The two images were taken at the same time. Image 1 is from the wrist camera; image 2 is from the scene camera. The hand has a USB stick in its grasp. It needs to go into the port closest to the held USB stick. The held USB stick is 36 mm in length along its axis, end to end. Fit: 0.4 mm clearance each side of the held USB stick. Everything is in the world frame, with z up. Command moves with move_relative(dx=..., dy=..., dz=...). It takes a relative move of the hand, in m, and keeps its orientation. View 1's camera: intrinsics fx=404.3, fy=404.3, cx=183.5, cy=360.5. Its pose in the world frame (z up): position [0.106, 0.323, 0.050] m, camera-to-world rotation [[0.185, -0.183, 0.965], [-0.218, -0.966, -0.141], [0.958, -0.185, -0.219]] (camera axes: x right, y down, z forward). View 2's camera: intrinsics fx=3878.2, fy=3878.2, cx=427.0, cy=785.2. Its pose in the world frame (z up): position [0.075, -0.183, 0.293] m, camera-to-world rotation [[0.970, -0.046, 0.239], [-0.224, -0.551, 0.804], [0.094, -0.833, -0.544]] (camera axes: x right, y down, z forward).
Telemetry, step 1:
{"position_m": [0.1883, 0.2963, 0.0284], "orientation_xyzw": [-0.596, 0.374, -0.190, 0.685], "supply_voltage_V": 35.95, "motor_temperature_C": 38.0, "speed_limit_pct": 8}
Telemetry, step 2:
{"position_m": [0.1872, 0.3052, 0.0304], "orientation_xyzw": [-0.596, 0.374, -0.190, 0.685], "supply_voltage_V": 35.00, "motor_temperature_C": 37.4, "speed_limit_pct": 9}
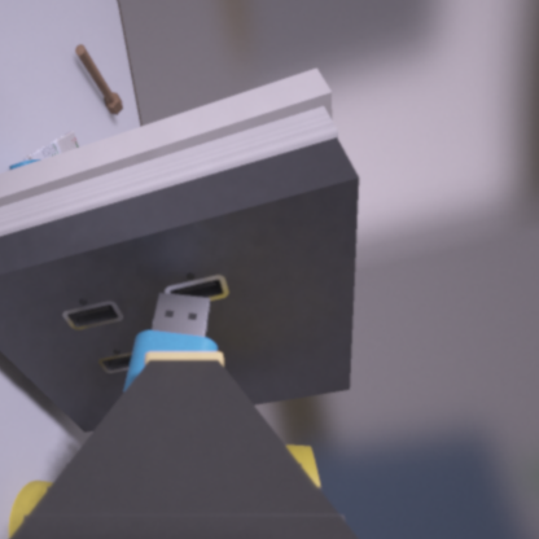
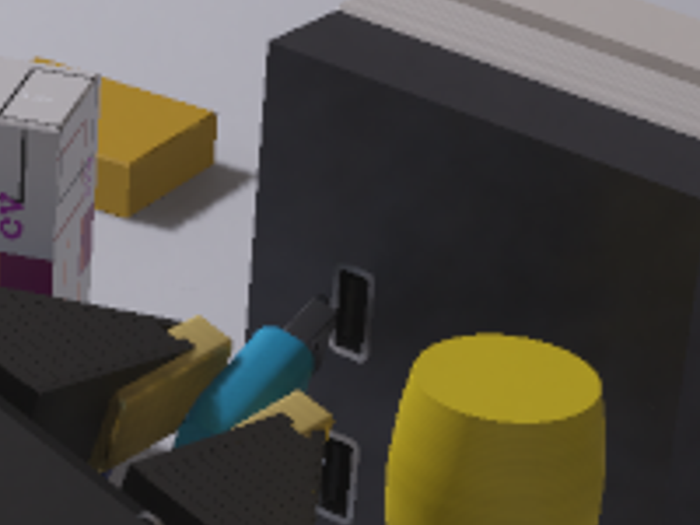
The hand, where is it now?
[0.1872, 0.3052, 0.0304]

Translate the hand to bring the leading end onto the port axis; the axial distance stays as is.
move_relative(dx=0.0017, dy=-0.0019, dz=0.0025)
